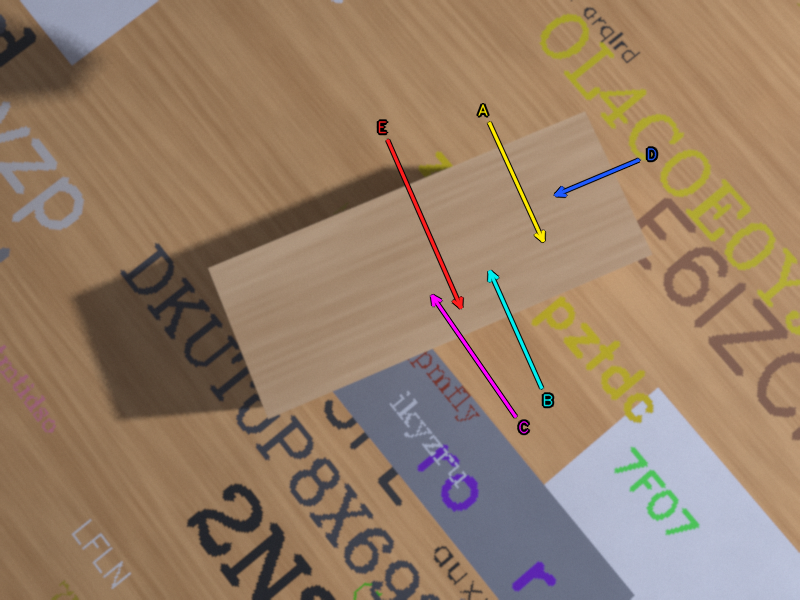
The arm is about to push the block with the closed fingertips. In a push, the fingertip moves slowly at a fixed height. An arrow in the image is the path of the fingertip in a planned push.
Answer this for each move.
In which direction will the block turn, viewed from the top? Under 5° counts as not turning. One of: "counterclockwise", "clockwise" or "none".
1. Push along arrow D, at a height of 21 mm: none
